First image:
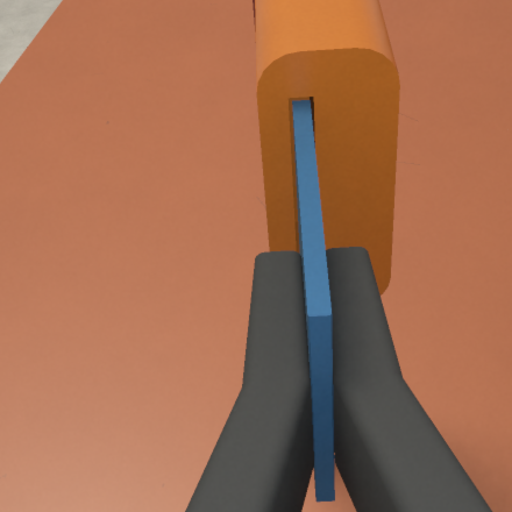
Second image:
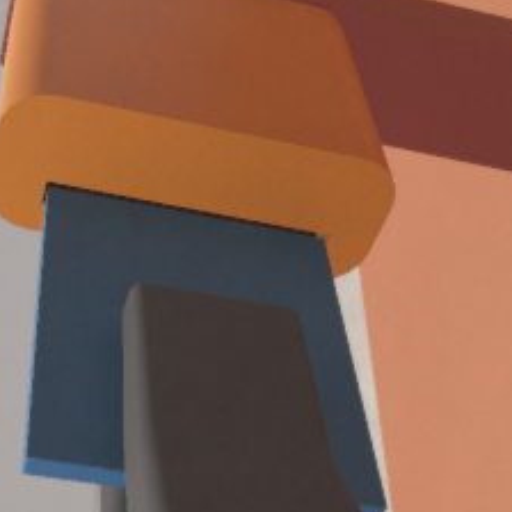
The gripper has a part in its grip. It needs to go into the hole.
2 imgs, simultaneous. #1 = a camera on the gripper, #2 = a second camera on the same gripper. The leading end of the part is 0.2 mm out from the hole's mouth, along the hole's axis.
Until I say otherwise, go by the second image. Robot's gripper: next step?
It's lined up and straight, so push it straight in.
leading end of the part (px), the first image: (305, 199)
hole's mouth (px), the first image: (305, 199)
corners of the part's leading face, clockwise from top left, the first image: (292, 100), (310, 99), (316, 281), (301, 282)
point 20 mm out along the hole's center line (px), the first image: (311, 272)
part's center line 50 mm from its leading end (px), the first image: (322, 413)
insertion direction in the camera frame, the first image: [-0.02, -0.67, 0.75]
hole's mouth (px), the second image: (188, 219)
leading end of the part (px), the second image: (186, 220)
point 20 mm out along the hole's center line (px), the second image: (196, 308)
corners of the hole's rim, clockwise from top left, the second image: (46, 181), (330, 235), (320, 256), (41, 203)
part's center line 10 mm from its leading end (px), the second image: (190, 262)
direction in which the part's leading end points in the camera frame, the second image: [-0.02, -0.67, 0.75]
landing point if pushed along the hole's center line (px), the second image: (186, 219)
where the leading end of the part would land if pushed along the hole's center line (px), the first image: (305, 198)

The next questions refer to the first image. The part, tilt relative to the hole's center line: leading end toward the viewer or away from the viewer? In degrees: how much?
0 deg

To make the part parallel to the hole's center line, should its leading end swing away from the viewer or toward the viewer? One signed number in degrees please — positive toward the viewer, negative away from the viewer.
0
